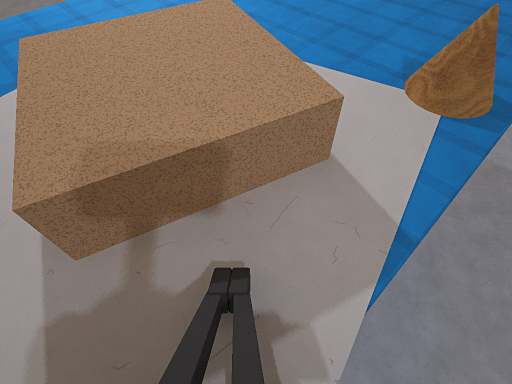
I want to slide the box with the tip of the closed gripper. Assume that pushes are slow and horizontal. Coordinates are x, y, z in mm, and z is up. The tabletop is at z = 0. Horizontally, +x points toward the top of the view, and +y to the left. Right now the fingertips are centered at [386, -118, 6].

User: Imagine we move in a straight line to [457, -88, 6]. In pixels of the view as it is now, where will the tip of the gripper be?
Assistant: [194, 174]

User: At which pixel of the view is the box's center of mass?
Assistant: [168, 96]

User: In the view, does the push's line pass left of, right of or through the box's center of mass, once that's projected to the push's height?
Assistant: Through it

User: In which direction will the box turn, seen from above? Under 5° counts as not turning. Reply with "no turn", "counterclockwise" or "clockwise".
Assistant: no turn
